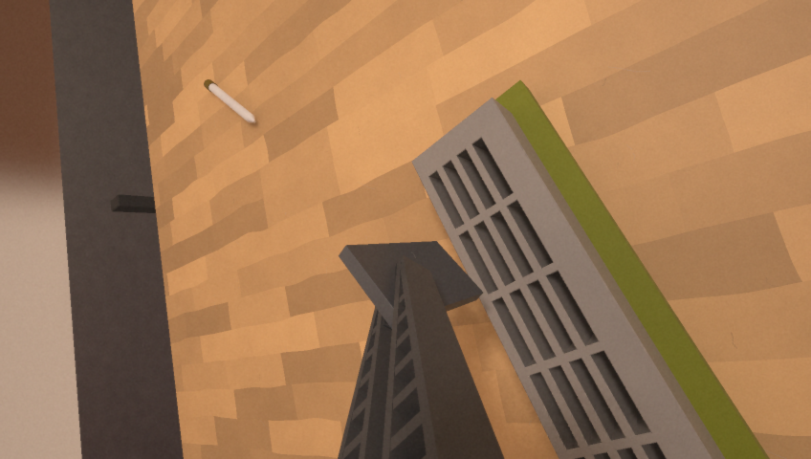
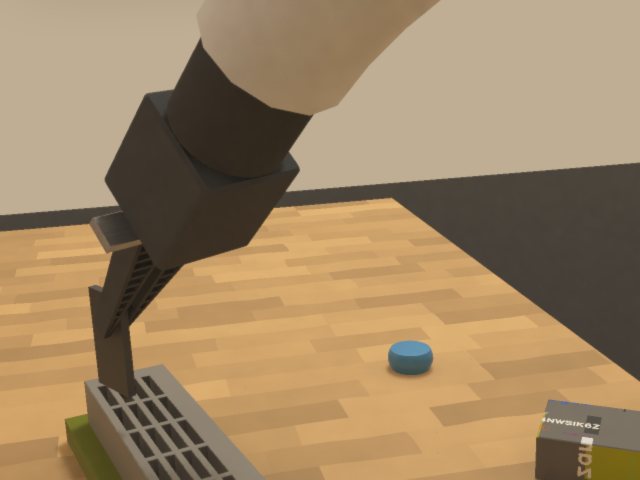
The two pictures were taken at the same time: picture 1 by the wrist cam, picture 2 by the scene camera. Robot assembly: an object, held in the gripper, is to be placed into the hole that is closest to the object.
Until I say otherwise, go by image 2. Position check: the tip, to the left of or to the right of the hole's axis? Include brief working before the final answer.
Tip at (117, 388), hole at (123, 418)
Gap along the axis ≈ 20.5 mm
Pushed straight in, it lands at (120, 420)
Its miss has a component of 3.9 px to the left
Scale that way ≈ 1.7 px/mm
Offset = 3.9 / 1.7 = 2.3 mm
Answer: Left

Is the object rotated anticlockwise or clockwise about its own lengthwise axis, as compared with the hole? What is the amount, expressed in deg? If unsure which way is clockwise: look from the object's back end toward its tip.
17° anticlockwise

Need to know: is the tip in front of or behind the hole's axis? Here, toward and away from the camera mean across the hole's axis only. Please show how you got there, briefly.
Image 2: tip at (117, 388), hole at (123, 418)
Image 1: tip at (455, 269), hole at (477, 261)
Let g be the gap along the axis, d the offset away from image 2's camera, and s the offset to the right in image 2
s ≈ -2.3 mm
In image 2 it looks 17.7 mm out along the axis: 0.9 g + 0.44 d = 17.7
In image 1 it looks 2.0 mm across the axis (down is positive): -1.0 d - 0.09 s = 2.0
Solving: g = 20.5 mm, d = -1.8 mm
Answer: In front

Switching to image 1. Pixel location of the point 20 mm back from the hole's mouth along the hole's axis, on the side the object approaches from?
(459, 264)

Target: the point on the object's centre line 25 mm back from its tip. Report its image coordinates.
(427, 275)

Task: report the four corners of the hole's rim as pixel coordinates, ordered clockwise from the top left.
(458, 235), (467, 230), (497, 289), (487, 294)

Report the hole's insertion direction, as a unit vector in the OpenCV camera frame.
[0.56, 0.01, 0.83]

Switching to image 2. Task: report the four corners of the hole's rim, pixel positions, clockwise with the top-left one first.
(112, 408), (121, 406), (136, 428), (126, 430)

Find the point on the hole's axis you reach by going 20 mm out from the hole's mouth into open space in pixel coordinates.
(121, 387)

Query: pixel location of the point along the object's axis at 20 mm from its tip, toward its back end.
(113, 357)

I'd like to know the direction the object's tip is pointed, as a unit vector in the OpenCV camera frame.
[0.04, 0.96, 0.27]

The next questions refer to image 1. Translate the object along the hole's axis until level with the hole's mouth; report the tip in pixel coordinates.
(474, 266)

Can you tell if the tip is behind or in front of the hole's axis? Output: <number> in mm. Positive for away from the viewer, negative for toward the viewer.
2.1
